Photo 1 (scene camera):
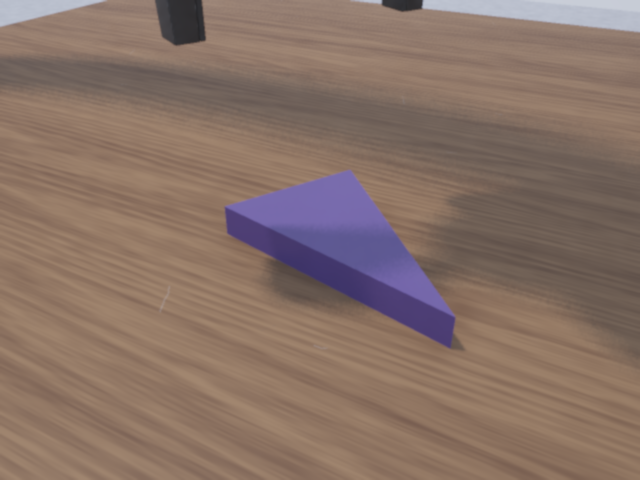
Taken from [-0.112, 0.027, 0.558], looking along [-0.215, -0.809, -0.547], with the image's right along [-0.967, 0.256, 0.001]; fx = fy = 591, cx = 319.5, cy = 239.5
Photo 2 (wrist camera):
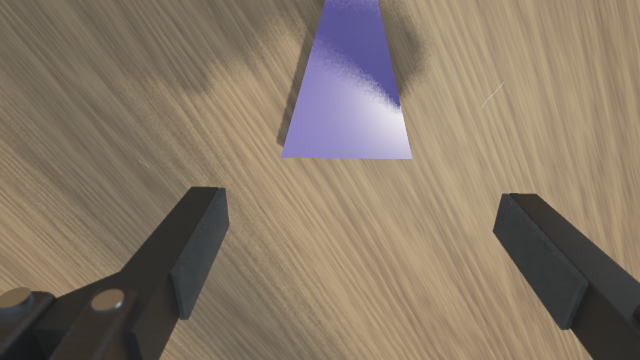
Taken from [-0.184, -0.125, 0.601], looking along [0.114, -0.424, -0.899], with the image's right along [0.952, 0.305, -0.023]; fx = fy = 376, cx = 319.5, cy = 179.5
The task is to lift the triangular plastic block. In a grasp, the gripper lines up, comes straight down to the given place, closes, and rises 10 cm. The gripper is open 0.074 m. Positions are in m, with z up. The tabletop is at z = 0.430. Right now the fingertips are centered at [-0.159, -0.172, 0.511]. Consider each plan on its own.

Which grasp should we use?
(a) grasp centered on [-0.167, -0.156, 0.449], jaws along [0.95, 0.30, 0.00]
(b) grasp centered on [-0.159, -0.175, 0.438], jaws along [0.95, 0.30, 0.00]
(b)

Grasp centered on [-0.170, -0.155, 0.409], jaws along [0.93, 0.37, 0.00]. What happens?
A finger hits the table on the way in.

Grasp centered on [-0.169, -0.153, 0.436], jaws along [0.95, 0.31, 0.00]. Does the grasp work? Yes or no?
Yes

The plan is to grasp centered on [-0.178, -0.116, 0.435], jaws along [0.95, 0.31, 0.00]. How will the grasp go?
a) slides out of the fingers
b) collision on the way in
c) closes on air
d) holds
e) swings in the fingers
d

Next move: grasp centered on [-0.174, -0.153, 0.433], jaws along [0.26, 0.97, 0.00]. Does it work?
No.

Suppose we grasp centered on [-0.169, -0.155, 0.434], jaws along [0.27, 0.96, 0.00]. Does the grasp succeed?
No

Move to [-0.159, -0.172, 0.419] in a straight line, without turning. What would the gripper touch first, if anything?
The table

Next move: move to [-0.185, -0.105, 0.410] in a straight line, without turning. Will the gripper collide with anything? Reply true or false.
true

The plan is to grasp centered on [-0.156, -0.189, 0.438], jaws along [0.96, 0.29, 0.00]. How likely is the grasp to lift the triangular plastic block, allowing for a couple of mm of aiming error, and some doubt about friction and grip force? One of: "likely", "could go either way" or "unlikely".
could go either way
